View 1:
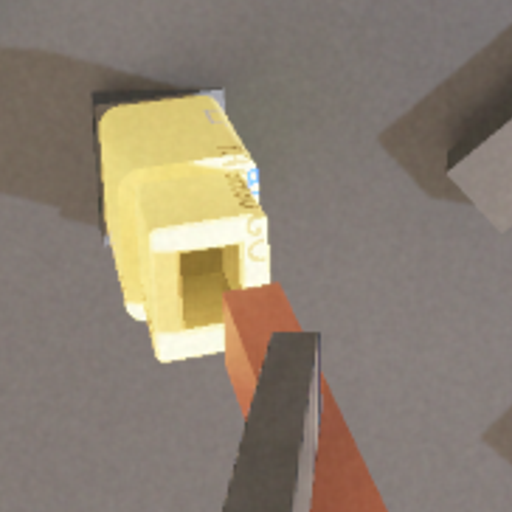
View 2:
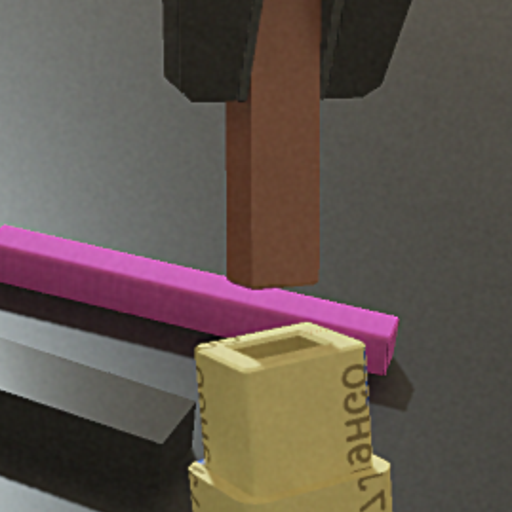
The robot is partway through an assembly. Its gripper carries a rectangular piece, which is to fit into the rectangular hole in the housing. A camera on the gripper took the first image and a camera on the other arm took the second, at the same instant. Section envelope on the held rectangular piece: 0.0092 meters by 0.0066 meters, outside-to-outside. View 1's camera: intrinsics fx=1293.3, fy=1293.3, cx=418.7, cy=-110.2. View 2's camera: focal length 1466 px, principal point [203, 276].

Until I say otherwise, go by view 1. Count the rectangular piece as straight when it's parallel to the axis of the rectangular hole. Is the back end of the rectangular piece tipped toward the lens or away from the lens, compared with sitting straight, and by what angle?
Away from the lens, 5°
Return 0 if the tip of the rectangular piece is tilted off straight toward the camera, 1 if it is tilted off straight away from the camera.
0
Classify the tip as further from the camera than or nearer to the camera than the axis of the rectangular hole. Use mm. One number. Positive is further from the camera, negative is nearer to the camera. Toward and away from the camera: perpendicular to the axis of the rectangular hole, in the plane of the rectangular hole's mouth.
2
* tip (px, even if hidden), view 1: [251, 320]
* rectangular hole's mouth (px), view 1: [212, 288]
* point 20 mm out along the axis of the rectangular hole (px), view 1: [244, 369]
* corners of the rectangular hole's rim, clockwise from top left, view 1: [180, 254], [239, 244], [244, 321], [184, 332]
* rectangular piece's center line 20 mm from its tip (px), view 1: [294, 425]
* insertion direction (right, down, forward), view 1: [-0.32, -0.13, 0.94]
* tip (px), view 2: [272, 284]
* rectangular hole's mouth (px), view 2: [278, 344]
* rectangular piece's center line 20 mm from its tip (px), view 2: [272, 119]
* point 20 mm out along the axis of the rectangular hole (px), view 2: [266, 180]
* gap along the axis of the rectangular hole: 7 mm
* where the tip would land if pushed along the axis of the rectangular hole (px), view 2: [276, 336]
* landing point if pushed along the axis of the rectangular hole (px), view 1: [240, 296]
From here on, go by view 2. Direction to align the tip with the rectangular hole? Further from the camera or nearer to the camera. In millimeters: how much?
4 mm nearer
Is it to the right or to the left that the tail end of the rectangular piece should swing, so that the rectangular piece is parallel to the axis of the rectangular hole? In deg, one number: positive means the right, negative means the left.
-4
